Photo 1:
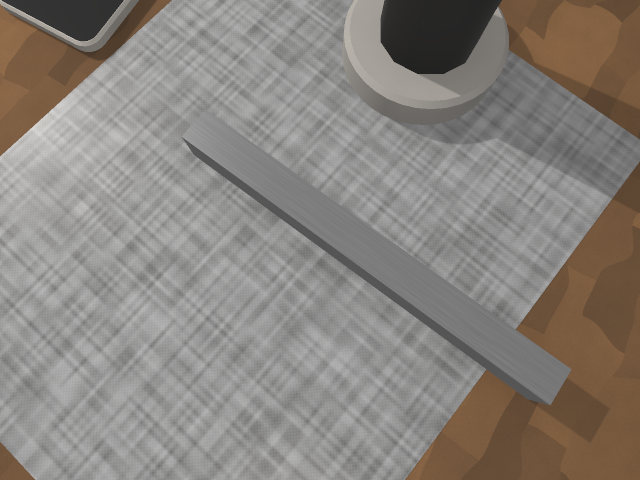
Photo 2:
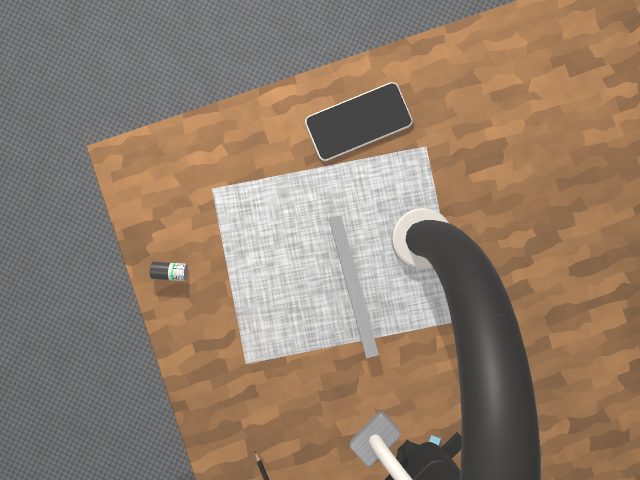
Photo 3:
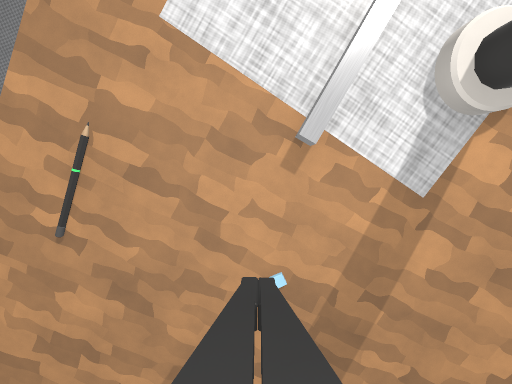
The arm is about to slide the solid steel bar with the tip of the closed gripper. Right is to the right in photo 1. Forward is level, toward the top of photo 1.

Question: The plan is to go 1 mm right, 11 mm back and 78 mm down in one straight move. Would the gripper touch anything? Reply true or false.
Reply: false
